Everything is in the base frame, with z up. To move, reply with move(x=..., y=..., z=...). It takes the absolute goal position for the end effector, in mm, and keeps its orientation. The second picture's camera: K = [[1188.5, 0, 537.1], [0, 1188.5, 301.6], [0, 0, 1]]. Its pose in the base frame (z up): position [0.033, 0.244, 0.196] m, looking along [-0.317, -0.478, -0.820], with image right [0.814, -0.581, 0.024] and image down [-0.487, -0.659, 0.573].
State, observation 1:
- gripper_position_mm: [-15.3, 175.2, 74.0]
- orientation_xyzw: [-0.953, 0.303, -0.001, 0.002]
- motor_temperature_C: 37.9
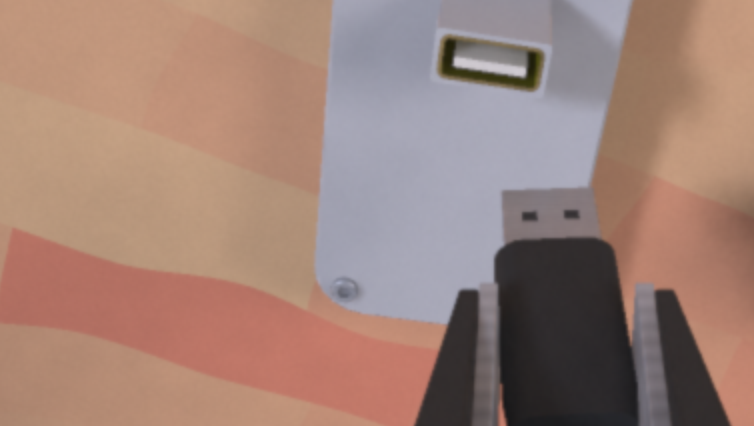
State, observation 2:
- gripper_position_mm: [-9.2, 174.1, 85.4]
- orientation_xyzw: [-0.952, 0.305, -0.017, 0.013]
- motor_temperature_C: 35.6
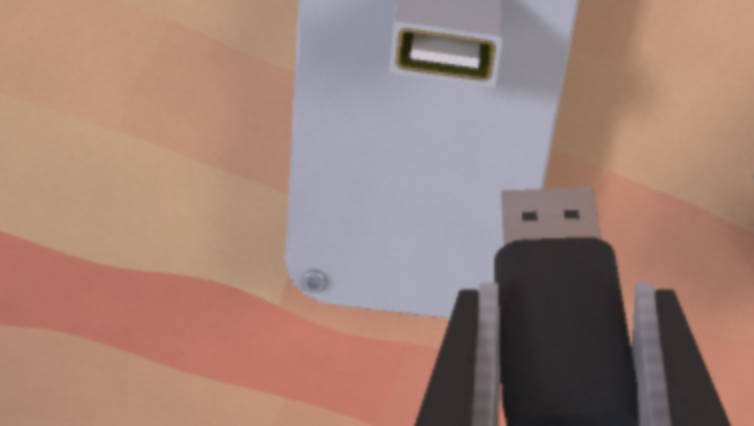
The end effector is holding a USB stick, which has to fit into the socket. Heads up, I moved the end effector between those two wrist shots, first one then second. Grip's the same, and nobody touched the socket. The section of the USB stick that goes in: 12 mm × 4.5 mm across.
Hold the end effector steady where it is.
move(x=-9.2, y=174.1, z=85.4)
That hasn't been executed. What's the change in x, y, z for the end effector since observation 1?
[6.1, -1.1, 11.4]
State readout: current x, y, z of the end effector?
[-9.2, 174.1, 85.4]
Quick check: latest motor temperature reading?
35.6 C
